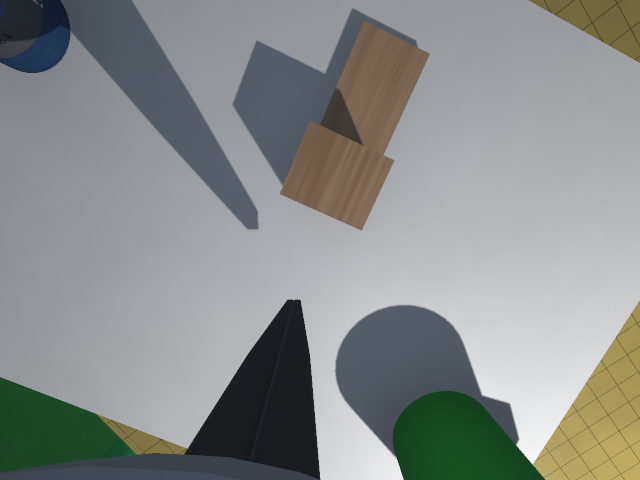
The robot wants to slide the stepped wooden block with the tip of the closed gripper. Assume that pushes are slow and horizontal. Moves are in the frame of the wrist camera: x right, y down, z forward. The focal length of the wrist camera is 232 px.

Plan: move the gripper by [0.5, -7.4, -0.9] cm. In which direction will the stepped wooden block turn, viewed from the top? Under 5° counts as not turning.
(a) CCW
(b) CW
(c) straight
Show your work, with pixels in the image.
The push goes from [294, 308] to [301, 168].
In the image, it goes mostly up.
The center of mass is at [344, 157]. Projected to the push's height, it's at [350, 146].
The push's line passes left of the center of mass.
Pushing up, left of the center of mass, turns it clockwise.
Answer: b

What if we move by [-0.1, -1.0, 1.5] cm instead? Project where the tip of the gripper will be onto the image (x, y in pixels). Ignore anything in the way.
[295, 285]

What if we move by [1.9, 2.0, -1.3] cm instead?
[329, 357]

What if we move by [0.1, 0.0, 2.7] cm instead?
[300, 297]

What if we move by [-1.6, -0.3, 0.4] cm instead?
[266, 301]
